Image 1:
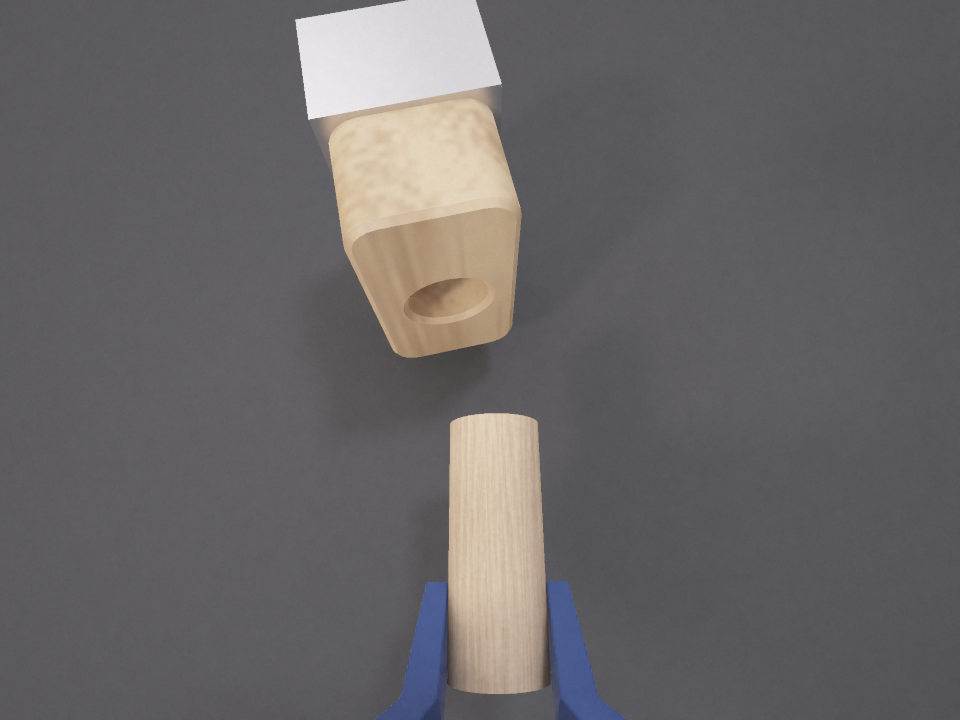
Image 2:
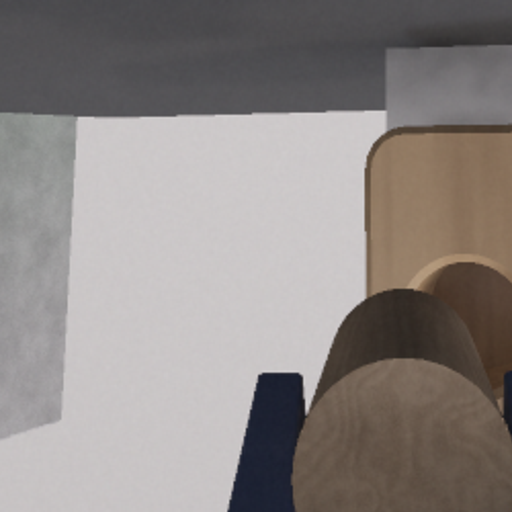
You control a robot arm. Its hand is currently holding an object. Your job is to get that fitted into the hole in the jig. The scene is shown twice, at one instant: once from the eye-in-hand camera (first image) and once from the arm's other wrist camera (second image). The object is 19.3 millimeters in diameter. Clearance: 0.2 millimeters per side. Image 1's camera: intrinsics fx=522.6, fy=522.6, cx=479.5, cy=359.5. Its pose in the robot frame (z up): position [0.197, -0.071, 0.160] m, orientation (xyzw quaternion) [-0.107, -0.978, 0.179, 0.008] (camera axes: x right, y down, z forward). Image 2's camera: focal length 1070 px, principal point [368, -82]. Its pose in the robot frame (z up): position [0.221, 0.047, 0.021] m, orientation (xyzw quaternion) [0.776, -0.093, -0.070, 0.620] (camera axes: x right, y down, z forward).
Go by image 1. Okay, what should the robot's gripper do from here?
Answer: Tilt the object's back end 12° to the right, pivoting on its tip. Shift the object 3.7 mm to the left. Then push it straight in.
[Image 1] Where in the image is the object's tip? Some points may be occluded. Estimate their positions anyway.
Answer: [493, 424]
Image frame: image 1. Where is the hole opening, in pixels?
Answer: [449, 302]
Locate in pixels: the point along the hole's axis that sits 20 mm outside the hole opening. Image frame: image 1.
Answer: [466, 379]
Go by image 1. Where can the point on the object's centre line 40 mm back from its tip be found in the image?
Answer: [497, 627]
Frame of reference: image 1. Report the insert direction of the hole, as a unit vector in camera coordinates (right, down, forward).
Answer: [-0.21, -0.91, 0.35]
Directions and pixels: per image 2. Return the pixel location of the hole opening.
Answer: [466, 328]
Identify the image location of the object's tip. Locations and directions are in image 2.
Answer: [403, 366]
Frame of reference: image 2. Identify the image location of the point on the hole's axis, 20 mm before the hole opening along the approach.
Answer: [446, 350]
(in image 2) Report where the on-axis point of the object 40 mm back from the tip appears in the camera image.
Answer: [404, 450]
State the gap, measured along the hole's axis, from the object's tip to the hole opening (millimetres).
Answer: 31.7 mm
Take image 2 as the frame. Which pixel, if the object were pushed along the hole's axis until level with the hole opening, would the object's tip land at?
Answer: [443, 329]
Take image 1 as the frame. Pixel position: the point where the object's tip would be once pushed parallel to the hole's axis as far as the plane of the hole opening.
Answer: [464, 299]
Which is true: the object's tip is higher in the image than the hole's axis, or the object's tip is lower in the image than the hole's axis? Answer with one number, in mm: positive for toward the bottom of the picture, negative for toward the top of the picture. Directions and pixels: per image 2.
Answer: 0.3
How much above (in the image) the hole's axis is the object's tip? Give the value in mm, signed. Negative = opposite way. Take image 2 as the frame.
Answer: -0.3
